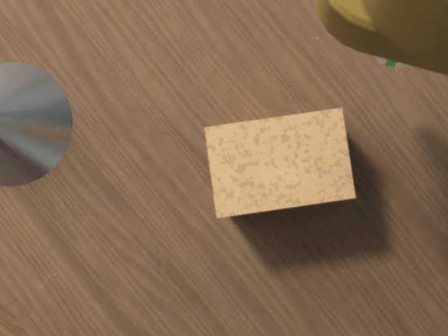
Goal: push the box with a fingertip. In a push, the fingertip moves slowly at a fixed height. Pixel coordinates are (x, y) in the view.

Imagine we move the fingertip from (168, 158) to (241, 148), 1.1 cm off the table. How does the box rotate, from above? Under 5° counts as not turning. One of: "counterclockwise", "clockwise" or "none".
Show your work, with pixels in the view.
In the view, it goes mostly right.
The center of mass is at (281, 165).
The push's line passes above the center of mass.
Pushing right, above the center of mass, turns it clockwise.
Answer: clockwise
